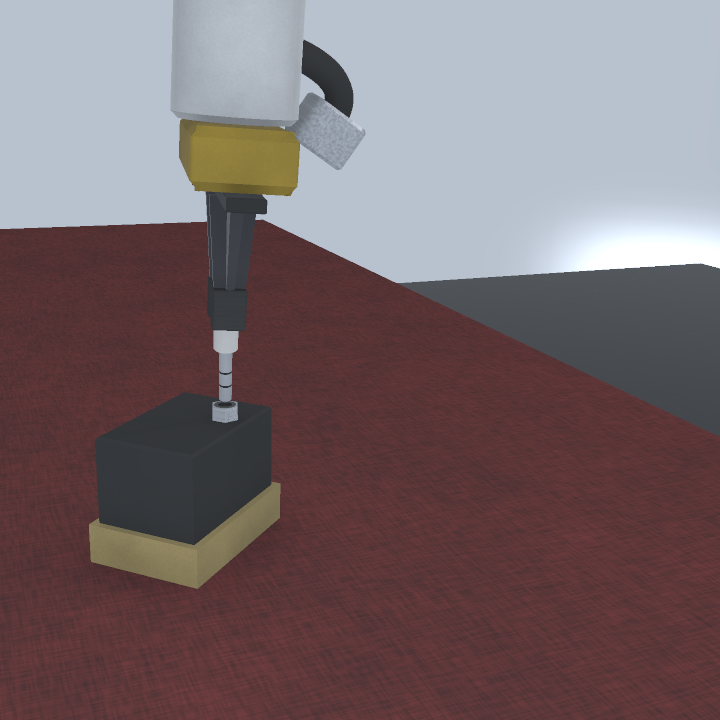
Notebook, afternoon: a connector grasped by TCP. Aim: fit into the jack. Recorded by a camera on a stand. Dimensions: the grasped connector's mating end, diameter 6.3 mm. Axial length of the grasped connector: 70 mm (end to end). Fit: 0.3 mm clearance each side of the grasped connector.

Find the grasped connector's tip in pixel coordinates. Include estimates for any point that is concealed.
(225, 399)

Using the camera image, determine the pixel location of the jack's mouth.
(225, 404)

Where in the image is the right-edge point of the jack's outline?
(232, 404)

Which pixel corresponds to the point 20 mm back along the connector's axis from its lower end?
(225, 365)

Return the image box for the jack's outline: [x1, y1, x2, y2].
[218, 402, 231, 406]

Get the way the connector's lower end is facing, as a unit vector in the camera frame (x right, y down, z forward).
[-0.08, 0.87, 0.50]

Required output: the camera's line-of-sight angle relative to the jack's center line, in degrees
71°

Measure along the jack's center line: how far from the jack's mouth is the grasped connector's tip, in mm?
2.5 mm

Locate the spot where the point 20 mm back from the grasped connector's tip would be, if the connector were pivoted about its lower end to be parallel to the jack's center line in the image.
(224, 361)

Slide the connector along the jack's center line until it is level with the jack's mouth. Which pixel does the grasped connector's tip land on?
(225, 404)

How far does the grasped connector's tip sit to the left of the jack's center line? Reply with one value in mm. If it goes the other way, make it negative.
-0.2

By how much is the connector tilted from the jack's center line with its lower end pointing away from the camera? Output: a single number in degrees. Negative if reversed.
13

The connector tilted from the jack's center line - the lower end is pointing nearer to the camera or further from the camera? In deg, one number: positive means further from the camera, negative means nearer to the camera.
13
